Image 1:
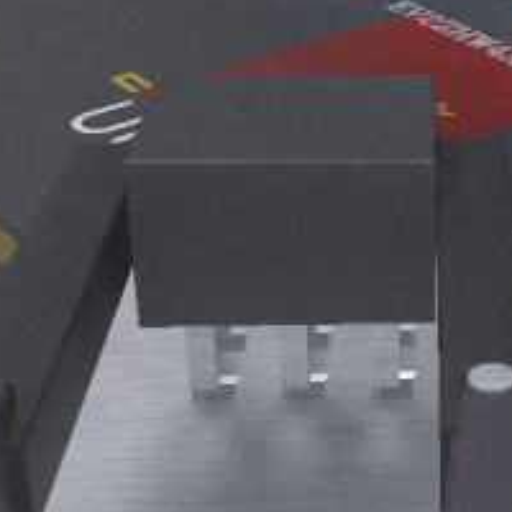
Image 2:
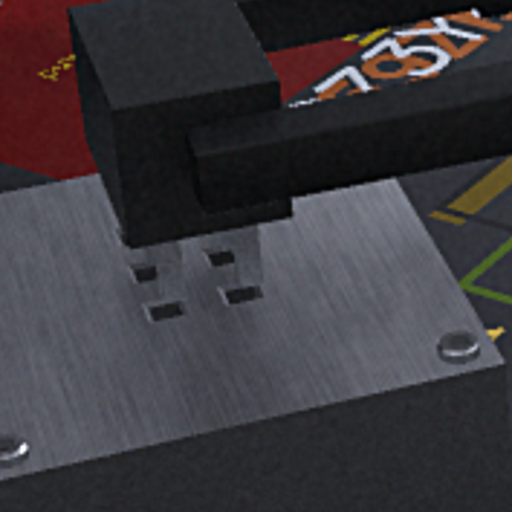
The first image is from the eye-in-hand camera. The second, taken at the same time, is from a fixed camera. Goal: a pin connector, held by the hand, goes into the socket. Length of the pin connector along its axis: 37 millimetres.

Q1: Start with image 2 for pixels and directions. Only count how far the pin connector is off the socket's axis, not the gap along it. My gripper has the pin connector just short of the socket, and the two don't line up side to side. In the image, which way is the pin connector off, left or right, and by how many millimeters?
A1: Right, 1.6 mm
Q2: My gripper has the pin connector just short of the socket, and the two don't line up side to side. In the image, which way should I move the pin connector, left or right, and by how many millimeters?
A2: Left, 1.6 mm
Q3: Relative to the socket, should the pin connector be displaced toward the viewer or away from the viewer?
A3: Away from the viewer
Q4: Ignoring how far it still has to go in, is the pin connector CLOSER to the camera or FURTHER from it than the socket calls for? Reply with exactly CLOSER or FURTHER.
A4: CLOSER
